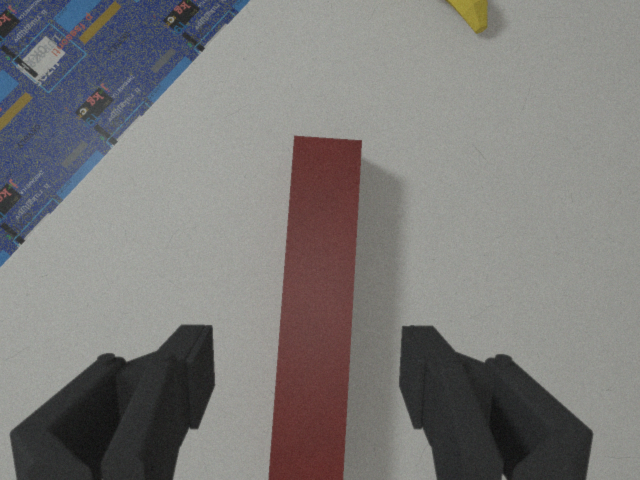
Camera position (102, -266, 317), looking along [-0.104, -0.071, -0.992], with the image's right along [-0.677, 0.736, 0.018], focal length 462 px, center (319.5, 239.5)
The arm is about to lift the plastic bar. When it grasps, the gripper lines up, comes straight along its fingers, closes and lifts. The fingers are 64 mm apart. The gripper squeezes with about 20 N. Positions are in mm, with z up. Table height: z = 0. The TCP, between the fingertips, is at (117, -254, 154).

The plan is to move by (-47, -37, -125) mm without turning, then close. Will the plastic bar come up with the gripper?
Yes.

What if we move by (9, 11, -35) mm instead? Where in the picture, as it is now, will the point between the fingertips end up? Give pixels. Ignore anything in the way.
(312, 379)

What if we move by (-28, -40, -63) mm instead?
(287, 239)

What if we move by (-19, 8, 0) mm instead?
(362, 329)

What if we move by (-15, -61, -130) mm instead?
(254, 246)

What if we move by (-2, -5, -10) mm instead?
(301, 338)

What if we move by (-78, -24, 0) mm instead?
(404, 149)

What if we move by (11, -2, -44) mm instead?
(288, 358)
